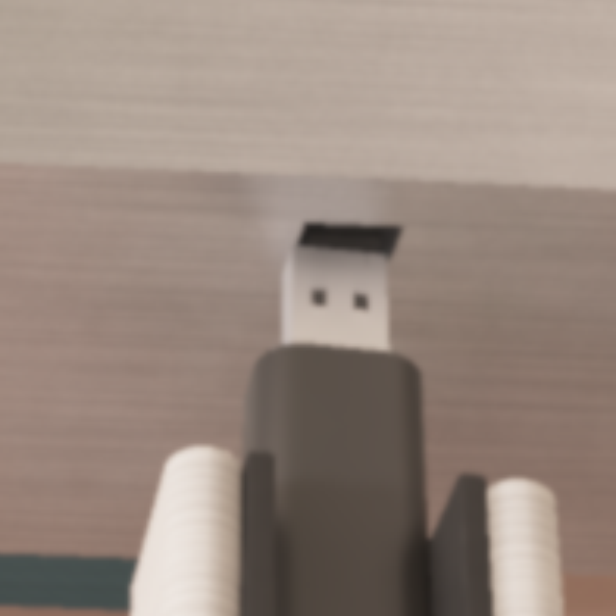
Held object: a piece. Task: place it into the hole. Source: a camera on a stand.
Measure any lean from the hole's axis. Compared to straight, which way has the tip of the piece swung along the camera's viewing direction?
Away from the camera
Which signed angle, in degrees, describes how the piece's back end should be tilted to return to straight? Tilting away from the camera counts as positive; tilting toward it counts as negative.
+4°
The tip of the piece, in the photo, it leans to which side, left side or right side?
right
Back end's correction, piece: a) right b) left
a
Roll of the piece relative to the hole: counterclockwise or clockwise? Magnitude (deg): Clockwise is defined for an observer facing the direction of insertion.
counterclockwise, 1 degree
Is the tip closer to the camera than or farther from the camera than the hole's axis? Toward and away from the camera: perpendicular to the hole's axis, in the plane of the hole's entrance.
farther
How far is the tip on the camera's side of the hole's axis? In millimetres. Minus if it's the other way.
-2
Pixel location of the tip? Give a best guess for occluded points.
(329, 274)
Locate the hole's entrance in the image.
(343, 252)
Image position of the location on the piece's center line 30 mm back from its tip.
(334, 563)
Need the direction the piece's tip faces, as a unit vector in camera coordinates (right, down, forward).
[0.11, -0.83, 0.54]
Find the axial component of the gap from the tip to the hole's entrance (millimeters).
1 mm
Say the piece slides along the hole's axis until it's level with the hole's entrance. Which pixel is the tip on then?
(329, 268)
